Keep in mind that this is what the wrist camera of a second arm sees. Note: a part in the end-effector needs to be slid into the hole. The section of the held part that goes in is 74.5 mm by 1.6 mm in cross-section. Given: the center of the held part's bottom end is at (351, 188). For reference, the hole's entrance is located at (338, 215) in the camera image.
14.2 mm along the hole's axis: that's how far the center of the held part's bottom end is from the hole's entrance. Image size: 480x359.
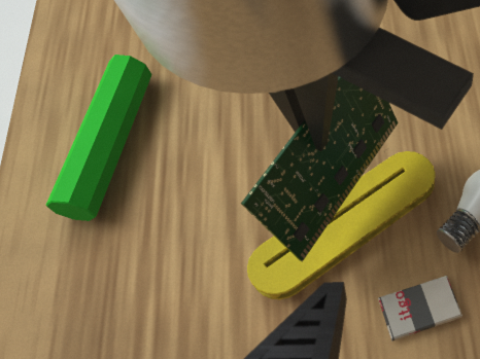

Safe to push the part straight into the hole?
Not yet. Tilt the part's tail end 14 deg right and 8 deg closer to the camera, pivoting on its leading end. Twist it 20 deg clockwise, as seen from its tail end. Shift the part 8 mm left and 4 mm closer to the camera. Then guide it straight in.
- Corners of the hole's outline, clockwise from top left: (266, 262), (401, 168), (403, 171), (269, 265)
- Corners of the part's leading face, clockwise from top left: (393, 124), (396, 125), (304, 258), (301, 257)
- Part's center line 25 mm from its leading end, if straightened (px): (345, 157)
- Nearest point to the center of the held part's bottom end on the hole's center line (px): (334, 200)
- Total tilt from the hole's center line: 16 deg
